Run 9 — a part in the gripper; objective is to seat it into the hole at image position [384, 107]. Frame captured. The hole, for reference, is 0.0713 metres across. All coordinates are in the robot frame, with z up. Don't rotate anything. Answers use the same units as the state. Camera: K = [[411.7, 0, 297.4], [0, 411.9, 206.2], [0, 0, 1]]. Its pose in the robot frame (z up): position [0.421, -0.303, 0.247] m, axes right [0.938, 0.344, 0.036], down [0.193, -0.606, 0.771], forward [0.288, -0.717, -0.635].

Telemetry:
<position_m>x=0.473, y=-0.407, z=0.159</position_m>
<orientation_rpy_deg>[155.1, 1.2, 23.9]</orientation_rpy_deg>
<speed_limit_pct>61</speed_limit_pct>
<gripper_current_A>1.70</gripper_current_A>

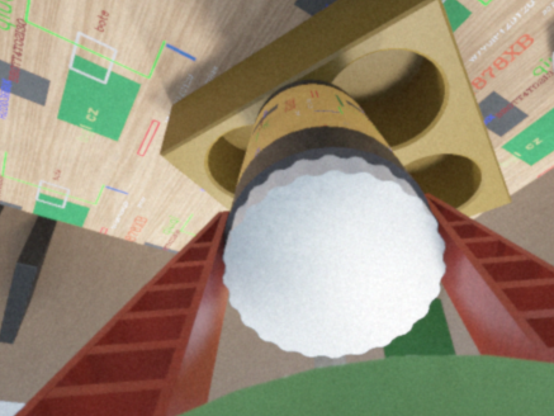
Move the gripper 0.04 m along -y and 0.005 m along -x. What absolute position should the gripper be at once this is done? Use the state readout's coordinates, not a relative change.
x=0.468, y=-0.447, z=0.159
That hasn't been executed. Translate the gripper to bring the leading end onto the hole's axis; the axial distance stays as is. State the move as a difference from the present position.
x=0.039, y=0.024, z=0.000
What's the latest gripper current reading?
1.70 A
